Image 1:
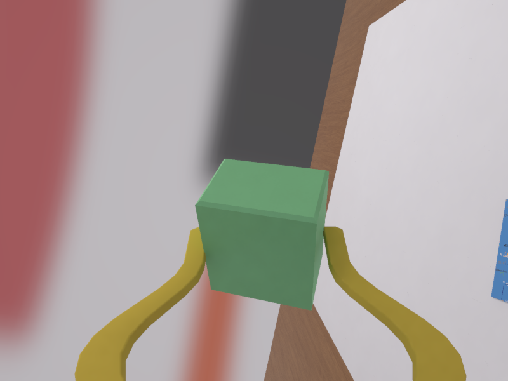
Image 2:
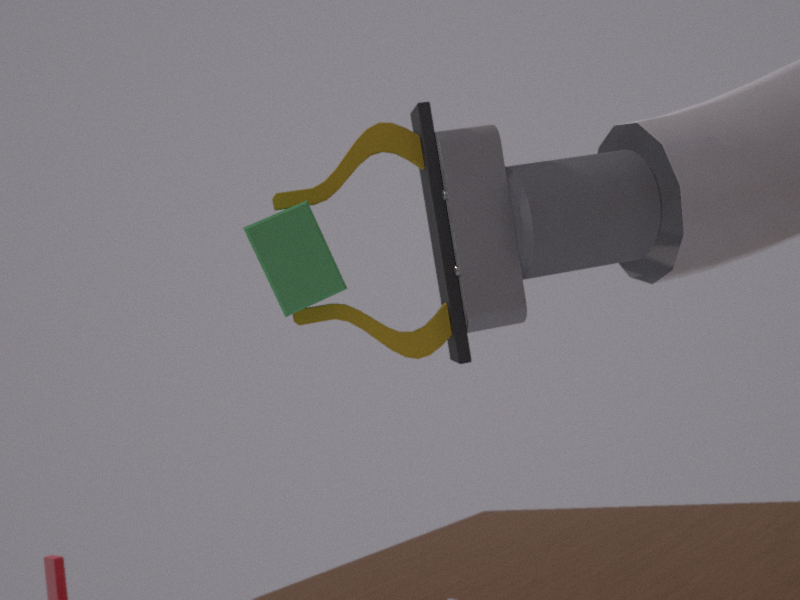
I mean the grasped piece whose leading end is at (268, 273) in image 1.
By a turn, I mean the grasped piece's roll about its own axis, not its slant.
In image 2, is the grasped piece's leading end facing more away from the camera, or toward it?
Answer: Toward
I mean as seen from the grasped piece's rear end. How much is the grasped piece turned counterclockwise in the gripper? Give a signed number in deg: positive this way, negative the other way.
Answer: -15
